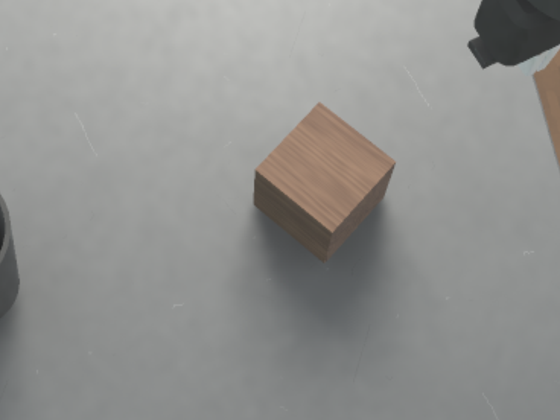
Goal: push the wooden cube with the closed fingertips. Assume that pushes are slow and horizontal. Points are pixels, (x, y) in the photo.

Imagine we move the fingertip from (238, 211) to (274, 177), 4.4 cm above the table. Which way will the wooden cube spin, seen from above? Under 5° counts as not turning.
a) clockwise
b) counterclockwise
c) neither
a
